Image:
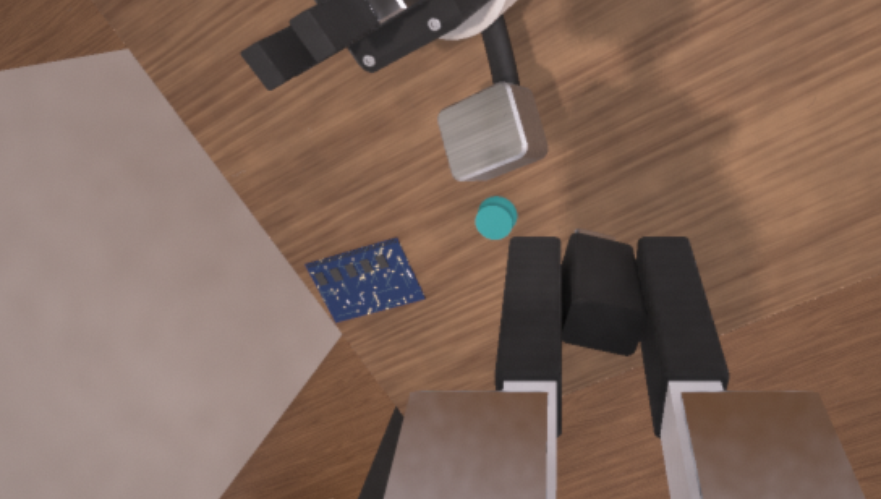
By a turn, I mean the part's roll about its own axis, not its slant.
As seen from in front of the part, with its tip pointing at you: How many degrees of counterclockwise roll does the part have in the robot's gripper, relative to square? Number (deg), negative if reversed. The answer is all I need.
14.6

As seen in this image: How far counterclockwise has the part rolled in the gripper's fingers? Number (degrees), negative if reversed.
-14.6

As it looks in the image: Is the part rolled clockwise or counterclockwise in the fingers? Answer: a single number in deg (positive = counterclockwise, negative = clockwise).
-14.6

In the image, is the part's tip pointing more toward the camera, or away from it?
Away
